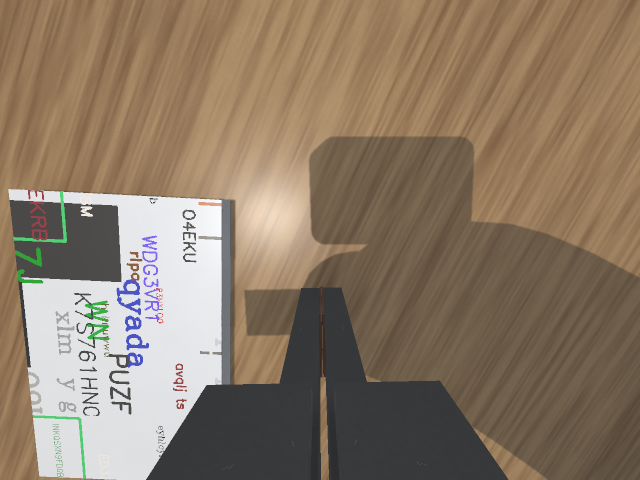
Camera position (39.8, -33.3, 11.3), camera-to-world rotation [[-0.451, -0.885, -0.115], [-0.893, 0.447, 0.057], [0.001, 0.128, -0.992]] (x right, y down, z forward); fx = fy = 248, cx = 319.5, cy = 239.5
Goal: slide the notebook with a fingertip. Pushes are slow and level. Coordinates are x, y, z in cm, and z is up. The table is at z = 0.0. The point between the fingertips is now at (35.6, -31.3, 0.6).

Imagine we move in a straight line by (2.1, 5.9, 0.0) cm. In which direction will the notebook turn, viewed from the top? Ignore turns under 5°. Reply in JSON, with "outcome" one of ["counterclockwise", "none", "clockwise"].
{"outcome": "none"}
